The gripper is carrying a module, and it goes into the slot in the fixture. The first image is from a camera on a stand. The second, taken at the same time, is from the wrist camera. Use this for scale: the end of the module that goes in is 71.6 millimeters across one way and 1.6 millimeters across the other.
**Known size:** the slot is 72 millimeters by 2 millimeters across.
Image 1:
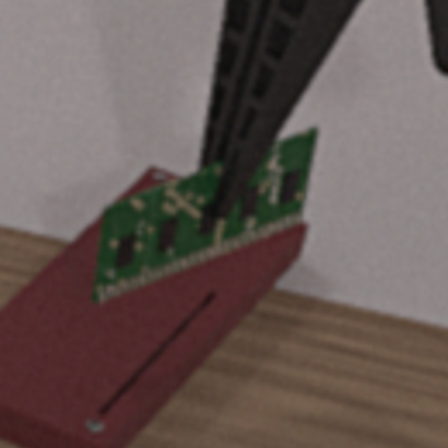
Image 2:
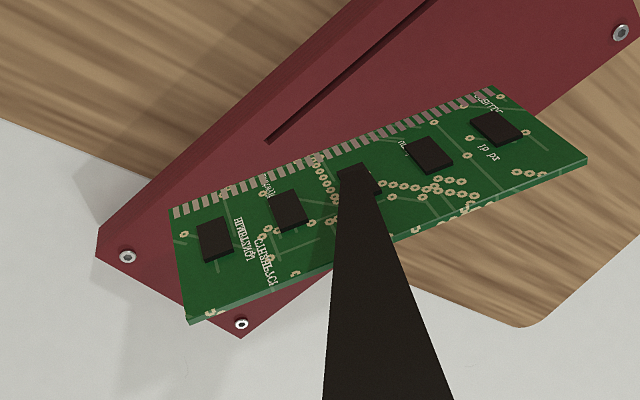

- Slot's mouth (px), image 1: x=159, y=351
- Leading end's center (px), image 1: x=198, y=261
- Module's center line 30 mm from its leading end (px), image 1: x=213, y=168
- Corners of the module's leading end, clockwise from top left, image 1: x=95, y=300, x=293, y=221, x=297, y=224, x=99, y=303
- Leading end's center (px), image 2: x=335, y=148
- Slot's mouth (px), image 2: x=388, y=37
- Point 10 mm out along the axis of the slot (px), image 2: x=403, y=55
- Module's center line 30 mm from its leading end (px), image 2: x=393, y=237
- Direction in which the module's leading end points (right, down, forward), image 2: [-0.30, -0.56, 0.77]
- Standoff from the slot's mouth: 16.6 mm
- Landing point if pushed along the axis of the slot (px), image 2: x=317, y=110
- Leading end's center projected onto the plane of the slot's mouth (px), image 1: x=186, y=311
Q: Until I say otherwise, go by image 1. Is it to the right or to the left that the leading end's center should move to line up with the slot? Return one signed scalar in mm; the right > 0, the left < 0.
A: -4.8
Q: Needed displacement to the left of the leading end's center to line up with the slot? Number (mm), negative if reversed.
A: 4.8
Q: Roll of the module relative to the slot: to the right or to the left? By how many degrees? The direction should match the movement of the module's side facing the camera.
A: Left, 26°
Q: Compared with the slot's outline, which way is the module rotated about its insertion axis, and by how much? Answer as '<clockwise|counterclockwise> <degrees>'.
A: clockwise 26
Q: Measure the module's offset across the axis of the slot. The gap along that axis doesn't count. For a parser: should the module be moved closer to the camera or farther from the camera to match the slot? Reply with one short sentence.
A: It should be moved closer to the camera.
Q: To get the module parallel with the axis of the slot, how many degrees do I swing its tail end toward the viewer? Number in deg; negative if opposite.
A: -3
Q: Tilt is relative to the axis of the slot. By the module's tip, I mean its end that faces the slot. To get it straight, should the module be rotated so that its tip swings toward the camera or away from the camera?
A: Toward the camera
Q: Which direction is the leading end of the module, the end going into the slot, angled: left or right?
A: right
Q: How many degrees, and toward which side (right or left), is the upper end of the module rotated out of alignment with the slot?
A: 3° to the left
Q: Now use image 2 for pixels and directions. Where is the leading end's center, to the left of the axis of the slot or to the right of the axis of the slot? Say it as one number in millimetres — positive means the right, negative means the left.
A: -15.7
